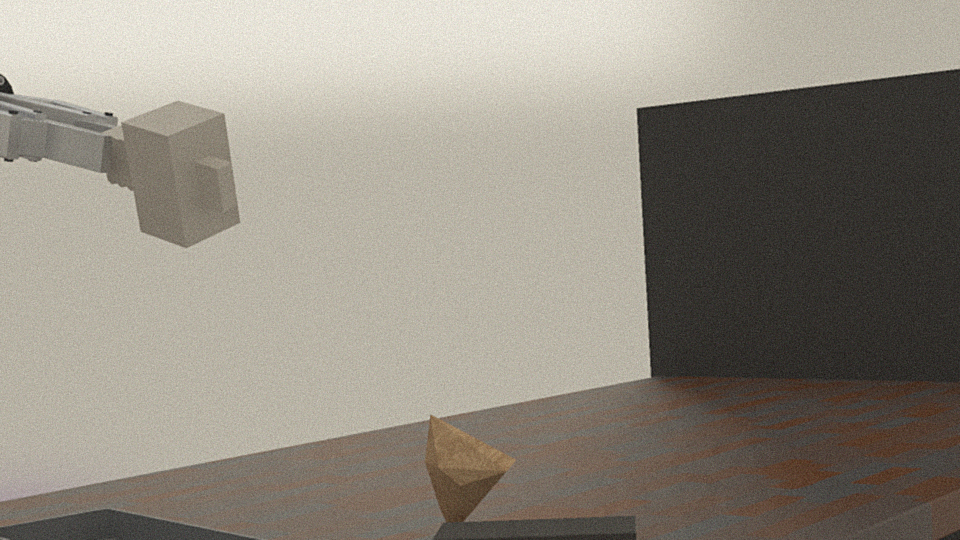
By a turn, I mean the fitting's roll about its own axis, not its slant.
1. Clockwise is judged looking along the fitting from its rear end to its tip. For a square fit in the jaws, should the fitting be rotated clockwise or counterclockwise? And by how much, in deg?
20° counterclockwise
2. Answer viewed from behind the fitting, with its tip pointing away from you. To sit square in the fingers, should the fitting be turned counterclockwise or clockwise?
counterclockwise
